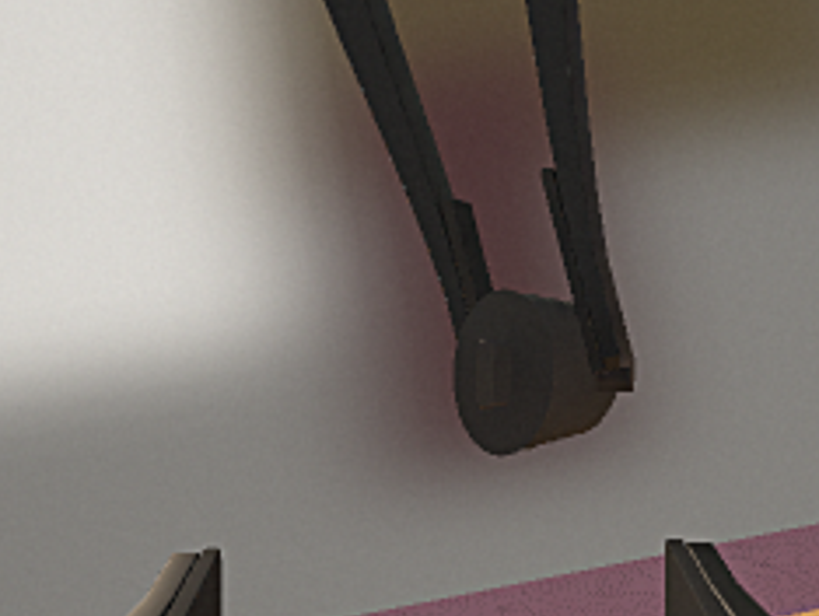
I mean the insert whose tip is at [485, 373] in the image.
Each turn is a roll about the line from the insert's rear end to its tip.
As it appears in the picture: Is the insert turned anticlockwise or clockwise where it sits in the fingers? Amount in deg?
17° clockwise
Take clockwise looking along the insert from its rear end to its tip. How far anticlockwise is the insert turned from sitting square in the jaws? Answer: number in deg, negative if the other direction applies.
+17
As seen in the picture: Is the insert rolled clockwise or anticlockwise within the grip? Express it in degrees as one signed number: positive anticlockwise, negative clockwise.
-17
